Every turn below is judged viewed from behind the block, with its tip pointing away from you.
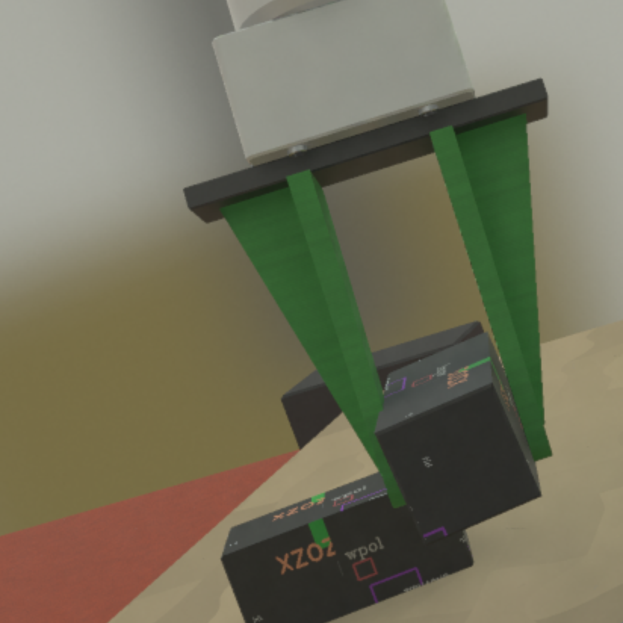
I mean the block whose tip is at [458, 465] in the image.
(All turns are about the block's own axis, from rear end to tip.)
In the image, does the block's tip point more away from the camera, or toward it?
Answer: Toward
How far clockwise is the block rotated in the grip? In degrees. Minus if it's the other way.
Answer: +6
